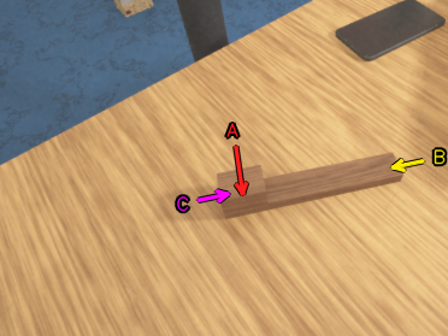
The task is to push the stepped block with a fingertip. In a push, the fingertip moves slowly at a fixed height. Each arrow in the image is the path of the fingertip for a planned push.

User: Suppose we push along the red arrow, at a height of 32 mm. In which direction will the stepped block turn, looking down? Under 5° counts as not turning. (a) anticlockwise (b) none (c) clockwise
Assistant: a
